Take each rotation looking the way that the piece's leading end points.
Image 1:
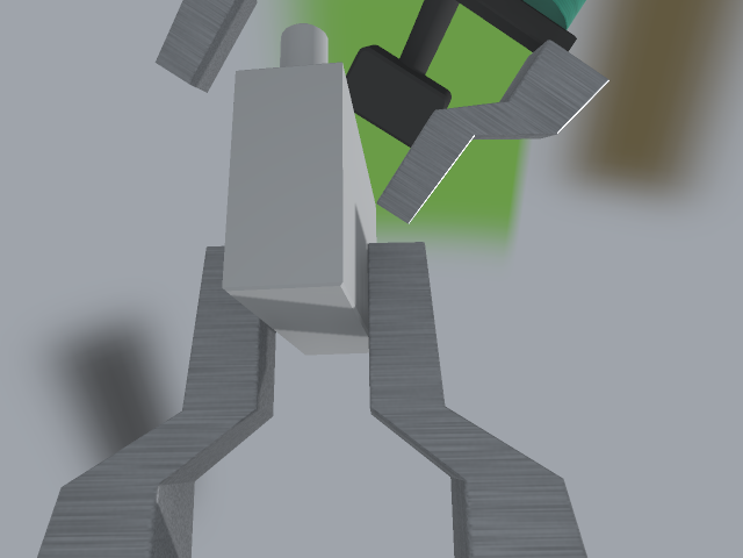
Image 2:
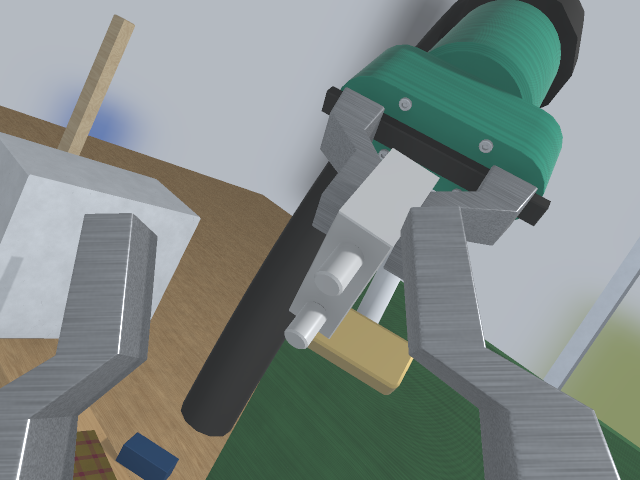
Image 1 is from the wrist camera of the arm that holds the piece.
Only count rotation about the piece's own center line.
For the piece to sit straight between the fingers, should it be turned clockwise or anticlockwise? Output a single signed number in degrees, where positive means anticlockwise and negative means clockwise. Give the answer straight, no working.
-5
